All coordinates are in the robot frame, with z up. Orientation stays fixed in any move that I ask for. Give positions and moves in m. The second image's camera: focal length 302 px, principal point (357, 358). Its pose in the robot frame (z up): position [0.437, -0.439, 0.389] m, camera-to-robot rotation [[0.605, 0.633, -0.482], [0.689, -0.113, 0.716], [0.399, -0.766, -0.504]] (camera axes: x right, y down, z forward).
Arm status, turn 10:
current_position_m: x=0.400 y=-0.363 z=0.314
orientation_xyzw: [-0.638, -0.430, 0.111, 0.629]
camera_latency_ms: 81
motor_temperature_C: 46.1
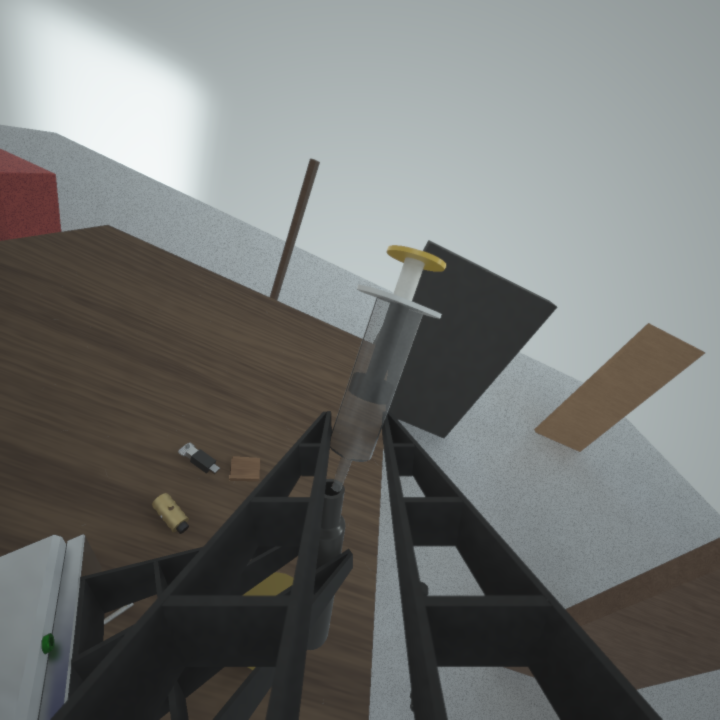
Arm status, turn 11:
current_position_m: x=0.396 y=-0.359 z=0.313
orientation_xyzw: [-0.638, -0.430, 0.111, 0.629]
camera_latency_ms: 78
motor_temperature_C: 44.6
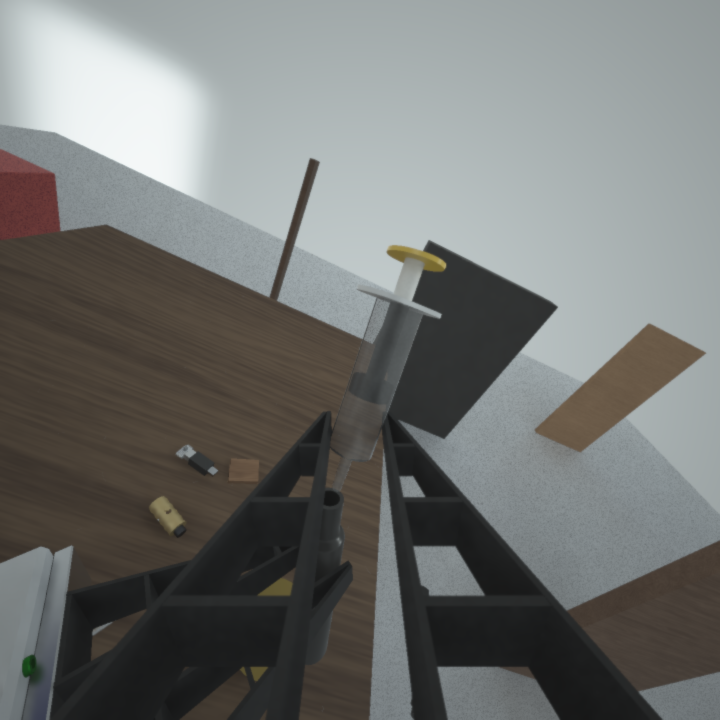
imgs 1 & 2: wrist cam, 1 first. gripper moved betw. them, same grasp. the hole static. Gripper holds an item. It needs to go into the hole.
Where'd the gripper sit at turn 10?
x=0.400 y=-0.363 z=0.314
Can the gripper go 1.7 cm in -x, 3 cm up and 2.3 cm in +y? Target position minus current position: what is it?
x=-0.017 y=0.023 z=0.030
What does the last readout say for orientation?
[-0.638, -0.430, 0.111, 0.629]
